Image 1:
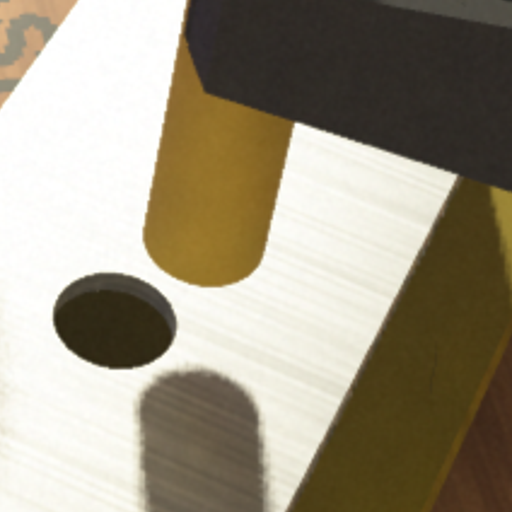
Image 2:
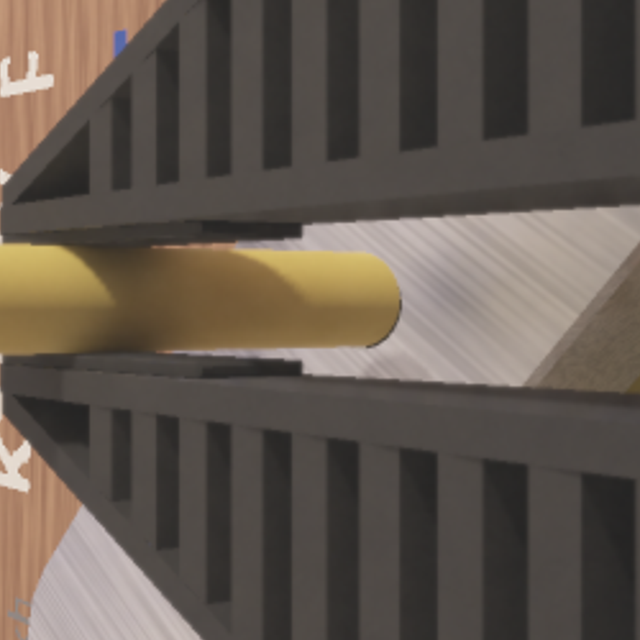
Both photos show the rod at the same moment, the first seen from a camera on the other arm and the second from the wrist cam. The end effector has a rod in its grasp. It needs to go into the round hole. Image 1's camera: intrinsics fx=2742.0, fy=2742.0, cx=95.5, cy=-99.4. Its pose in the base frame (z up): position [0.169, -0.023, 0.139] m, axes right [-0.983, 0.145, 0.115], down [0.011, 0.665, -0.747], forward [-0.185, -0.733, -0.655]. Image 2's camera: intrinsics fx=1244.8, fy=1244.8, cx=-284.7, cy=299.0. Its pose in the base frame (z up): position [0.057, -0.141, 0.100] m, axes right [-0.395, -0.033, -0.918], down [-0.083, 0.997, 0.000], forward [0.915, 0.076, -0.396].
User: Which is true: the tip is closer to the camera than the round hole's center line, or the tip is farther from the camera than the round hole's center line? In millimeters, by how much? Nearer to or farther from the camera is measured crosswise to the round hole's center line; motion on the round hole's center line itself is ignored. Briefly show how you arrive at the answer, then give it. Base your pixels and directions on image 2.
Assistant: Image 2: tip at (357, 299), round hole at (360, 303)
Image 1: tip at (203, 239), round hole at (114, 319)
Let g be the gap along the axis, d the offset away from image 2's camera, and s the offset downward in image 2
s ≈ -0.4 mm
In image 2 it looks 0.2 mm out along the axis: 0.63 g + 0.77 d = 0.2
In image 1 it looks 6.0 mm out along the axis: 0.65 g - 0.28 d - 0.71 s = 6.0
Solving: g = 6.6 mm, d = -5.1 mm
Answer: 5.1 mm closer
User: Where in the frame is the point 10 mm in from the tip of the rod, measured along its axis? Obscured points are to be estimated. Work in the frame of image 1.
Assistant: (226, 130)
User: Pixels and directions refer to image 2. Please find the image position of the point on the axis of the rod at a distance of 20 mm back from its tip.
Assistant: (170, 299)
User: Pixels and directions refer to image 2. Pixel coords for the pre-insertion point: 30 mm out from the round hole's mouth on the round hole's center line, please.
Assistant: (89, 304)
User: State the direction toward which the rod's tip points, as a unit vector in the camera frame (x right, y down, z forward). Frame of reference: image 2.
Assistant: [0.92, 0.00, 0.40]
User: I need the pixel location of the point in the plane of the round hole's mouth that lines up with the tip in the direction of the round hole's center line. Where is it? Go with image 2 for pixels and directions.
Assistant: (412, 299)
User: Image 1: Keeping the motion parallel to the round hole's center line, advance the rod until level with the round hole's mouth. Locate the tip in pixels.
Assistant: (189, 307)
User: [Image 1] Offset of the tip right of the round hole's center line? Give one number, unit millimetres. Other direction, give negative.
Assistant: +4.6
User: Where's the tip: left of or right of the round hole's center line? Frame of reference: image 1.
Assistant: right
